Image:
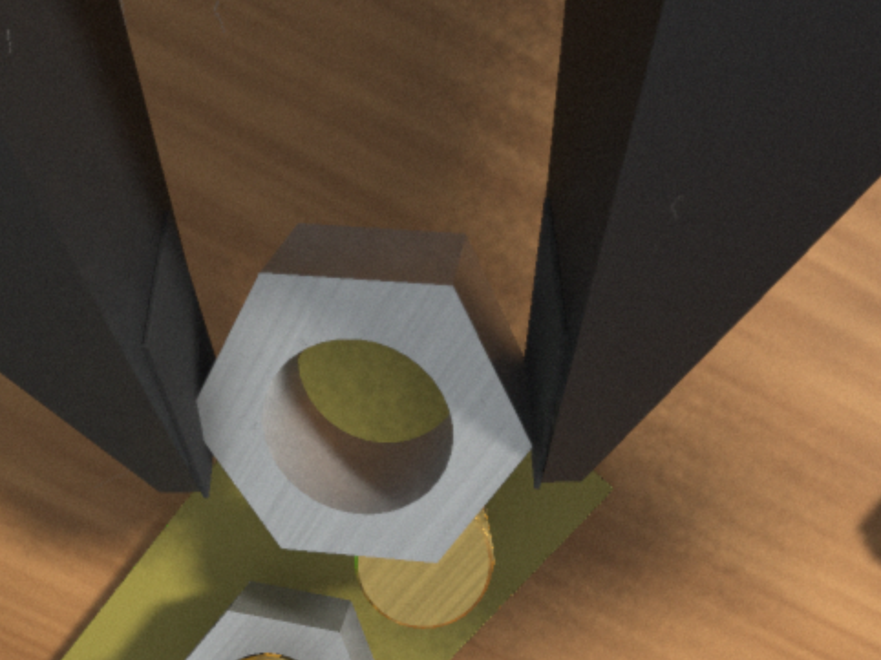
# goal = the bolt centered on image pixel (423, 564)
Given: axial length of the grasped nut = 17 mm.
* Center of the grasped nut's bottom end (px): (380, 366)
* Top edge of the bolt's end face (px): (423, 500)
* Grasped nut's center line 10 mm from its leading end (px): (367, 403)
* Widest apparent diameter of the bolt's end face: 131 px
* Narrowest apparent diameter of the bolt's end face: 125 px
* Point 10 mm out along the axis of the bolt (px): (420, 586)
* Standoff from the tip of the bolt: 7.2 mm
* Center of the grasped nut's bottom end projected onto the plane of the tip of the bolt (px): (385, 363)
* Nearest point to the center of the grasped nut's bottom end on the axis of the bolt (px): (421, 579)

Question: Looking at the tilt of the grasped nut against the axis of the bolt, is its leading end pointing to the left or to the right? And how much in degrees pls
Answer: 4 degrees right

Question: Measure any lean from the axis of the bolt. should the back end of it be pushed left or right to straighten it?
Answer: right

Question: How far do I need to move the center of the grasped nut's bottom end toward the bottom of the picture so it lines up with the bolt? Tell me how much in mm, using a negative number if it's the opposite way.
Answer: +26.8

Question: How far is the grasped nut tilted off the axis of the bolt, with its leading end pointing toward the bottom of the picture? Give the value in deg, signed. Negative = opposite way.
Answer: -20

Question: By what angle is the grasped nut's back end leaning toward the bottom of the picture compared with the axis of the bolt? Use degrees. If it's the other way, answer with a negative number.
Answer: +20
